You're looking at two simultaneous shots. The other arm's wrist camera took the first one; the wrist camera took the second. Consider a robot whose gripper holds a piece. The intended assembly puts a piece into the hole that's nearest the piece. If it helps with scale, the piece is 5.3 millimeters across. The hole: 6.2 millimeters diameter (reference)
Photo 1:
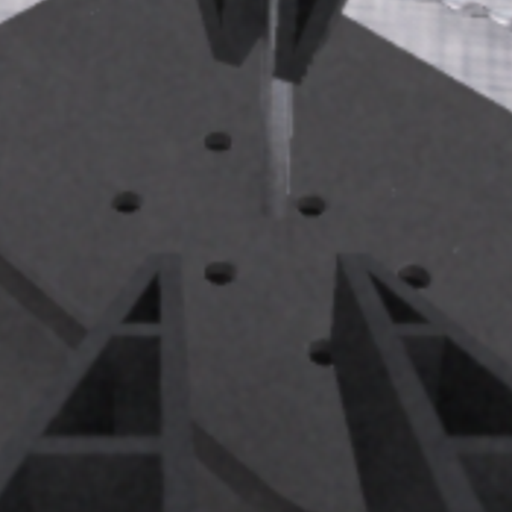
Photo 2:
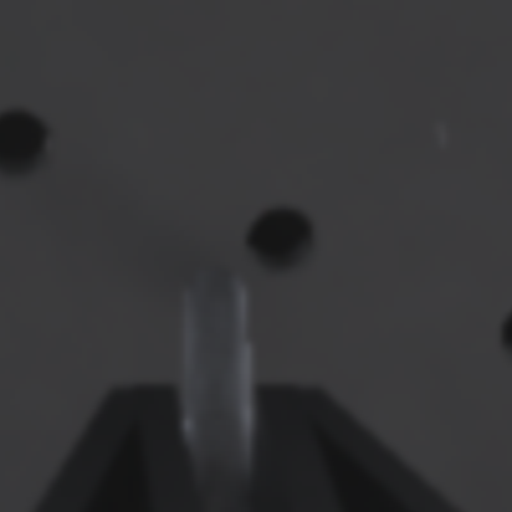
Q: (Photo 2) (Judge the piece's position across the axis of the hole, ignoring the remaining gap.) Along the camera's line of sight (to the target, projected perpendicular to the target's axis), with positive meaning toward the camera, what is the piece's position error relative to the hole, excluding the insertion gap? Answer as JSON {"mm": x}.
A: {"mm": -3.4}
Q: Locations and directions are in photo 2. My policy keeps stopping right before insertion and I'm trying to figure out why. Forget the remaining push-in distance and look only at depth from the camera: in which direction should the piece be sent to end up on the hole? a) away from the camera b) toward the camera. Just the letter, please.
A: b
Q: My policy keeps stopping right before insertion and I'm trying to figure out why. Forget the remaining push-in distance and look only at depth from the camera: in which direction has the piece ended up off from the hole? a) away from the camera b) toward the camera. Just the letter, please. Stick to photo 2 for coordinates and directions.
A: a
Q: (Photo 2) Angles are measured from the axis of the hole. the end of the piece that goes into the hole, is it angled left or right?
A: right
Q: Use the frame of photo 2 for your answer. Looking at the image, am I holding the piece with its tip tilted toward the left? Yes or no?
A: No
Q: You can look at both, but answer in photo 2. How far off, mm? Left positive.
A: 6.9 mm
